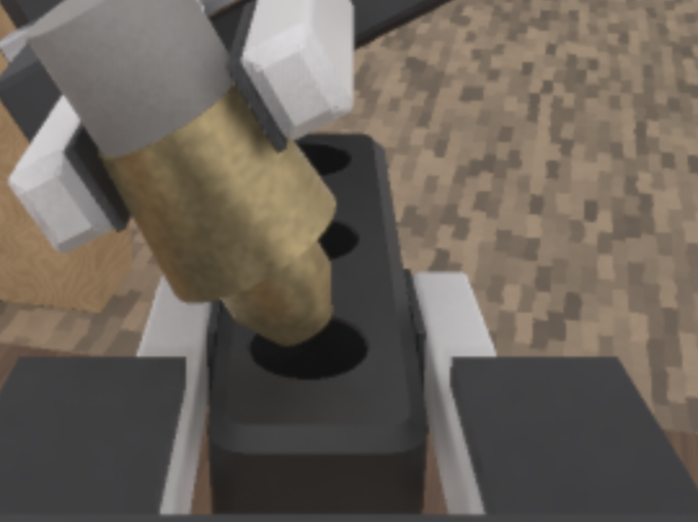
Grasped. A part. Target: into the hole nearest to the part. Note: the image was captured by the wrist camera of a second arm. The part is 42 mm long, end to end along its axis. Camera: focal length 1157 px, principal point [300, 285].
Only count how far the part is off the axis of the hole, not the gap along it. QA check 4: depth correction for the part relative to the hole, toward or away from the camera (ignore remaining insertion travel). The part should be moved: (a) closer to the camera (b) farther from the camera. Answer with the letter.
b
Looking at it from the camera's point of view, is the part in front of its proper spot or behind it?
front
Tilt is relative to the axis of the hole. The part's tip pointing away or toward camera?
toward
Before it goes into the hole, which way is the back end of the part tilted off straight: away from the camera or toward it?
The back end is tilted 2° away from the camera.
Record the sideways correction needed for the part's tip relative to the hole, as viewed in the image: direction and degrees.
Left, 29°
